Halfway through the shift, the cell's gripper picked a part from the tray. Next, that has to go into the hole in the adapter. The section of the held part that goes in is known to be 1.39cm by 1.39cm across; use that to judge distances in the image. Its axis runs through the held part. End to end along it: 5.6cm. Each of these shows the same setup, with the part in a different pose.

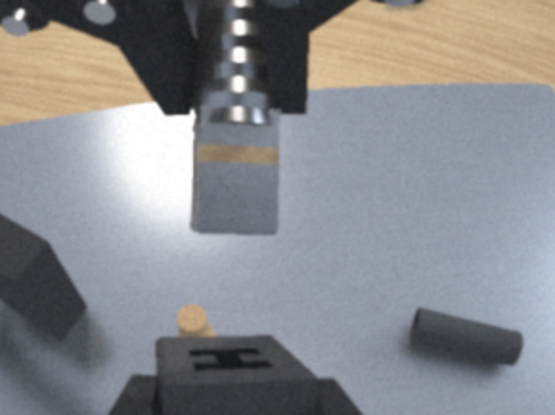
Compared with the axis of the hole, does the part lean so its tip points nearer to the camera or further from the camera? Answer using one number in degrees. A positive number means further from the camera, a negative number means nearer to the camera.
-0.2
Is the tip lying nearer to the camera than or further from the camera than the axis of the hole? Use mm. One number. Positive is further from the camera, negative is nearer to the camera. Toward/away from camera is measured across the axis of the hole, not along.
-0.1
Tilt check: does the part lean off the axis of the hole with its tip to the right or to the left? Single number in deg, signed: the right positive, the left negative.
-0.2
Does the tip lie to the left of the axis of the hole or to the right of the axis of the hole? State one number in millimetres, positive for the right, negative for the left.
0.0
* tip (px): [231, 233]
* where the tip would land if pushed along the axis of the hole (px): [228, 358]
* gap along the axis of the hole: 23.9 mm

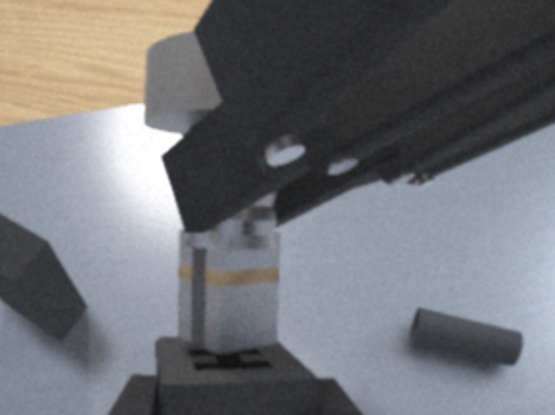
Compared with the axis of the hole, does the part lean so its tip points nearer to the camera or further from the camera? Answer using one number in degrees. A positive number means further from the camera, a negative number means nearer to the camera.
0.0
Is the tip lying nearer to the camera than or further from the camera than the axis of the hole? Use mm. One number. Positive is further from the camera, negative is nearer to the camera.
+4.2
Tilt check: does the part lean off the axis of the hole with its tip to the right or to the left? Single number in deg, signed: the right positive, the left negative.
0.0
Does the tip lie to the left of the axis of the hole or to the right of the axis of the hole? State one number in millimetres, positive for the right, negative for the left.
-0.4
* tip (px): [226, 342]
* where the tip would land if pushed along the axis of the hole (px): [226, 352]
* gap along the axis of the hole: 2.1 mm

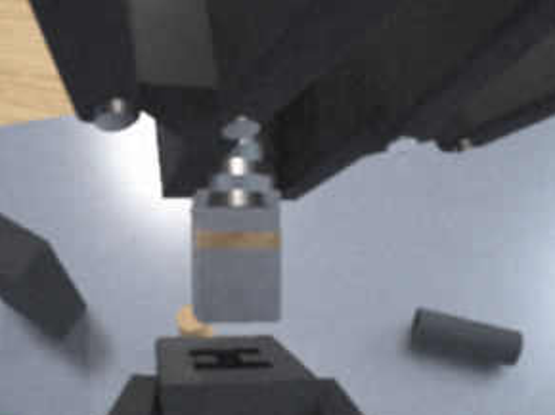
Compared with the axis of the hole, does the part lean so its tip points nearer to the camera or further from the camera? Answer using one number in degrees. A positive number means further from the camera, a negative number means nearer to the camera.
-5.8
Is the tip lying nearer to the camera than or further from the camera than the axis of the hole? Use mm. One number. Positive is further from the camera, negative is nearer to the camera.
-4.9
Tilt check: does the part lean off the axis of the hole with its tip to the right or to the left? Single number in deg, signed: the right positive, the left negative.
+1.6
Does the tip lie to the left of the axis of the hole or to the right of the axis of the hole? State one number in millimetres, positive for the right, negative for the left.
+0.8
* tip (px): [233, 318]
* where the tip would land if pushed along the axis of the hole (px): [232, 366]
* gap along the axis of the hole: 8.8 mm

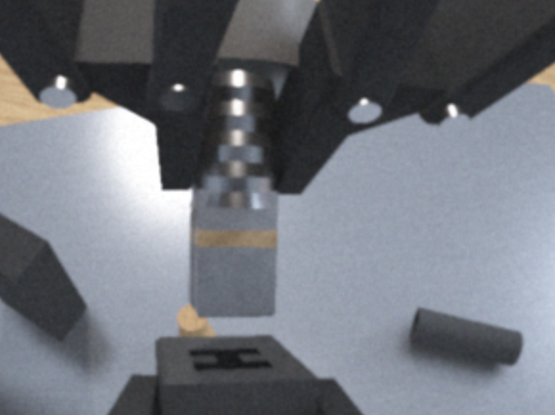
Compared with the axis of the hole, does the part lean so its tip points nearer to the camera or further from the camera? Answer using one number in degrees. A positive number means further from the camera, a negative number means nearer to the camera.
0.0
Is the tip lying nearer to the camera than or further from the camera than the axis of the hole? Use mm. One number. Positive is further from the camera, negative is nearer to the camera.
0.0
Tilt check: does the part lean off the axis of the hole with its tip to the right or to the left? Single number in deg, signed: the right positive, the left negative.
0.0
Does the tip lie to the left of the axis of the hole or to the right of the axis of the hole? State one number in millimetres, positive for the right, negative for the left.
0.0
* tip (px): [229, 310]
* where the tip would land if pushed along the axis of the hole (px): [228, 358]
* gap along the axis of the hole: 9.4 mm

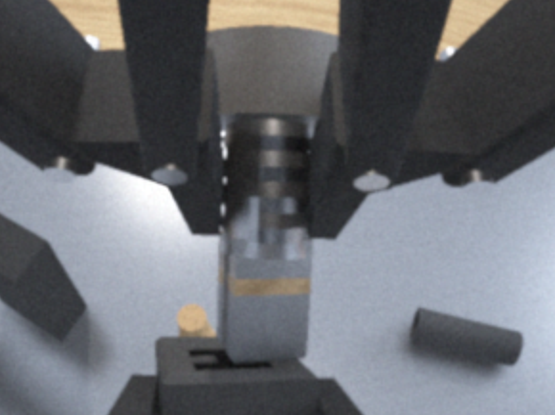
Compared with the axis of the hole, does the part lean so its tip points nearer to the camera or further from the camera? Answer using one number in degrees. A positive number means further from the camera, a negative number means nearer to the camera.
+3.3
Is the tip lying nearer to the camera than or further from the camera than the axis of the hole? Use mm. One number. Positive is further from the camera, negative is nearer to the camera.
+1.5
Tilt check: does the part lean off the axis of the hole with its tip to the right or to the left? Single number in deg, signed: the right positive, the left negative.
-0.5
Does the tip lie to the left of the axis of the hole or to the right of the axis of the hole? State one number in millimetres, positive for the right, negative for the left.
+5.9
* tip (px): [259, 349]
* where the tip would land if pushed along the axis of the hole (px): [259, 357]
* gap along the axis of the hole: 1.5 mm

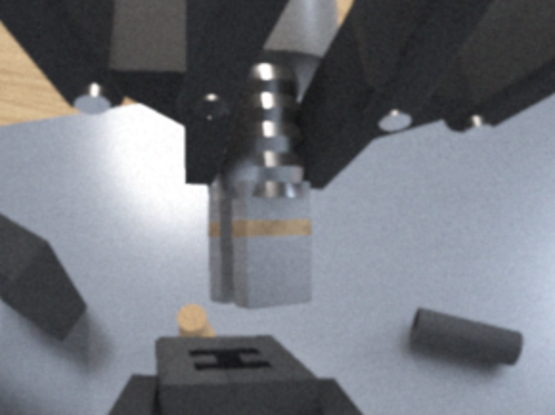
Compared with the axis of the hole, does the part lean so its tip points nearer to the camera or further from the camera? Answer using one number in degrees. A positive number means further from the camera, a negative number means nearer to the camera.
-2.3
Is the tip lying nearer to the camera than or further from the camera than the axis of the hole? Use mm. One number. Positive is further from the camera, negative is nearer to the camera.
+0.5
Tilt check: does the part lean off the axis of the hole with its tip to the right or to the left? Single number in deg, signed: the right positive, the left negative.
+2.6
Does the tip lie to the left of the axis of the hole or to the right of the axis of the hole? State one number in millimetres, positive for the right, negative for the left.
+5.7
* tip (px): [260, 302]
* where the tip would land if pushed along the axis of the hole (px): [258, 358]
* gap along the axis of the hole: 11.0 mm

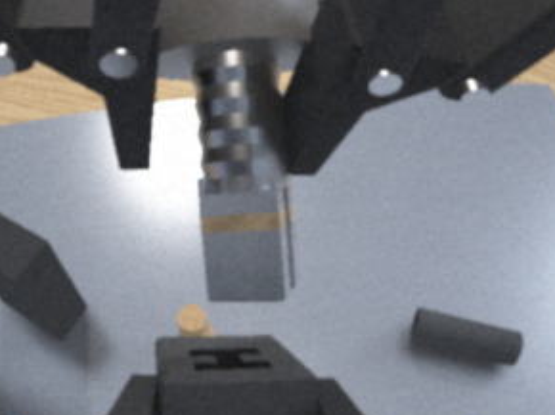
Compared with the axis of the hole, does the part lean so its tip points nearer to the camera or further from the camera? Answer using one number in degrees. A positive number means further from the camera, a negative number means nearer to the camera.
+4.4
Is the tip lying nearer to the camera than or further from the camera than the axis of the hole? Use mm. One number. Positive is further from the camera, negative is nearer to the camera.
-0.8
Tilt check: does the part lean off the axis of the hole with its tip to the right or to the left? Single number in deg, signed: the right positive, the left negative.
+6.2
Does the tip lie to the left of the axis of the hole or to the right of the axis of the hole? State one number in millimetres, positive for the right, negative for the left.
+4.9
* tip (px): [256, 292]
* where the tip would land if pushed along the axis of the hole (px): [254, 360]
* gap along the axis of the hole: 13.0 mm

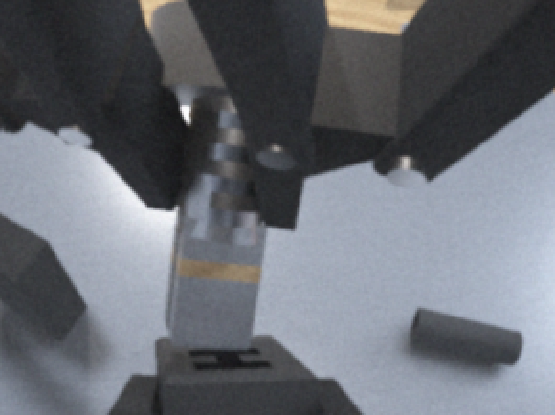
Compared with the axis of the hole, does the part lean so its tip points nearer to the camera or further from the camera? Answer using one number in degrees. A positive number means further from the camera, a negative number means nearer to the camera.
+4.3
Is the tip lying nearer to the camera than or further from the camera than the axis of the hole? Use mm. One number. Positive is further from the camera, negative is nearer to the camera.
-2.0
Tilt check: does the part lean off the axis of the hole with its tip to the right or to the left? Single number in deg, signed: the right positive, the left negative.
-6.3
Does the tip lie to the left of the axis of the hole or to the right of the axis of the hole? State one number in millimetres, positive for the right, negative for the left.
-4.6
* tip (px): [204, 336]
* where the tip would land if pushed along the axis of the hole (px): [203, 361]
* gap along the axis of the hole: 4.8 mm
